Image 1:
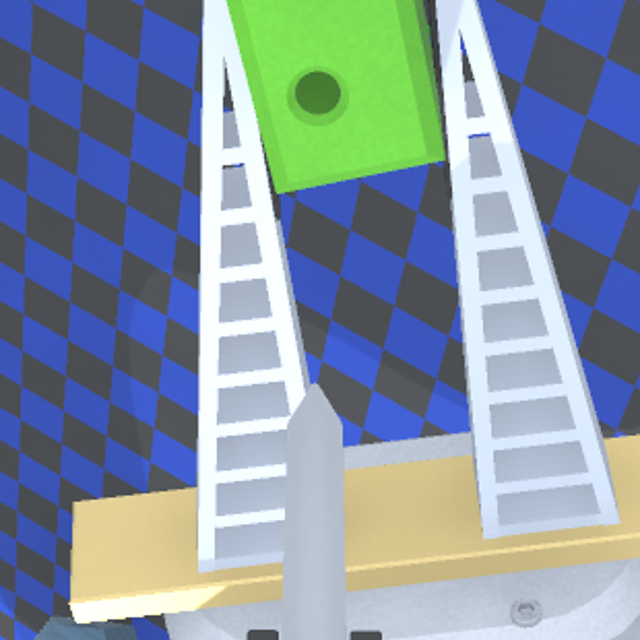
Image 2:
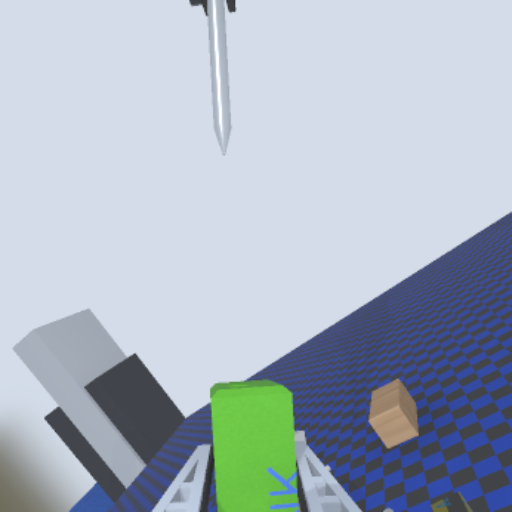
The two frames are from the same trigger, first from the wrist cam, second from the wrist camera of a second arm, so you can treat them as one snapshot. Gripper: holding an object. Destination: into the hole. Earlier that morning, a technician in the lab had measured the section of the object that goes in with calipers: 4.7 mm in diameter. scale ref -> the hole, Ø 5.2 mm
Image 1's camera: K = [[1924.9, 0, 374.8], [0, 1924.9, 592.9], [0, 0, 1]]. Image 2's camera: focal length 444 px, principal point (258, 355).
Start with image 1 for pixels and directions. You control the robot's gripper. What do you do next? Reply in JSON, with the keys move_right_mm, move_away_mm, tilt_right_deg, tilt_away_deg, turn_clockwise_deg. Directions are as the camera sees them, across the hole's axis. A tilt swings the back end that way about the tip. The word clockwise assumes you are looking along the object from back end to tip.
{"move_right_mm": 0.0, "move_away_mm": -0.2, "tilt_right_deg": 0, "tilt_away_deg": 0, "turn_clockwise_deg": 0}
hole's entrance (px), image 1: (317, 96)
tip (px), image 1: (314, 386)
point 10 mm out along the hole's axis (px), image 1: (317, 133)
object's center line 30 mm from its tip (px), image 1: (314, 593)
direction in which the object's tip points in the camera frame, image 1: [-0.02, -0.60, 0.80]
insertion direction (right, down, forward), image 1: [-0.02, -0.60, 0.80]
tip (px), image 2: (224, 154)
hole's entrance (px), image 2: (238, 385)
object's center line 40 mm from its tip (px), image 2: (215, 8)
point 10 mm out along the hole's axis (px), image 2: (235, 349)
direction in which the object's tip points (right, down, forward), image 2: [0.06, 1.00, 0.00]
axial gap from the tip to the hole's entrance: 63.2 mm
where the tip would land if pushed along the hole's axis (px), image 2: (237, 385)
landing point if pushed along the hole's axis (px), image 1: (317, 98)
